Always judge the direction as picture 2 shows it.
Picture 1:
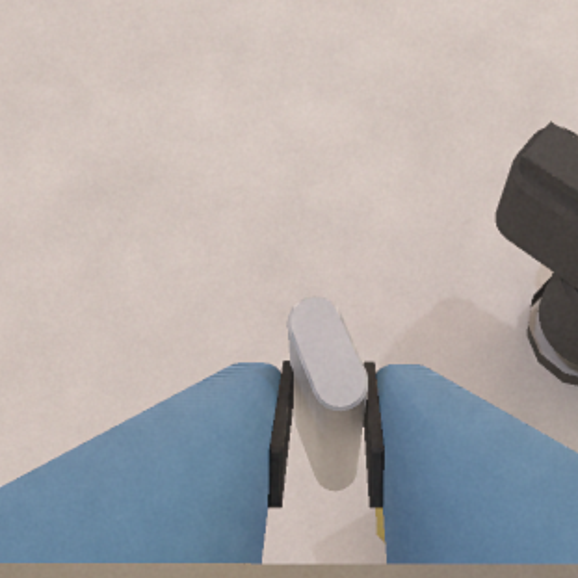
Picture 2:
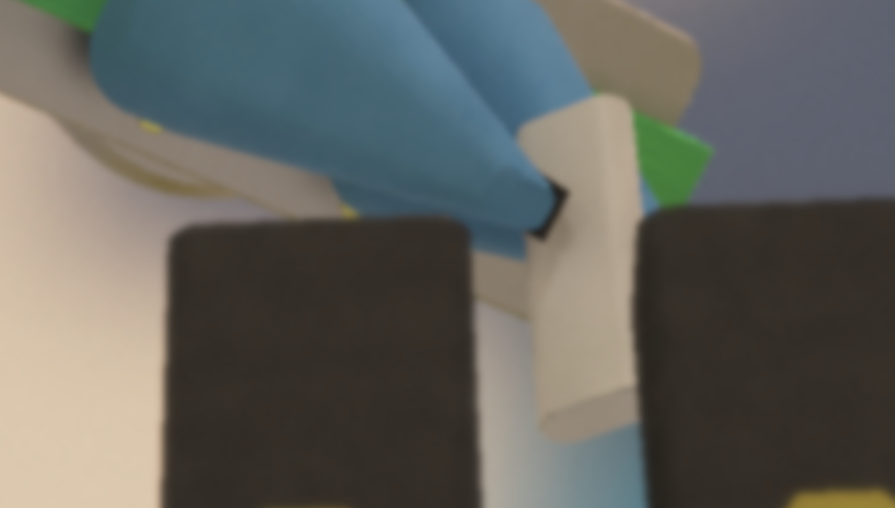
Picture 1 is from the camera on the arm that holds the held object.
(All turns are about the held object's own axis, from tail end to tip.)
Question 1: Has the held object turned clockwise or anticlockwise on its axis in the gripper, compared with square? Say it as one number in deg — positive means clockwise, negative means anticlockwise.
+23.6

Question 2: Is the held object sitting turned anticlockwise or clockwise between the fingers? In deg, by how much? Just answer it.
clockwise, 23.6 degrees
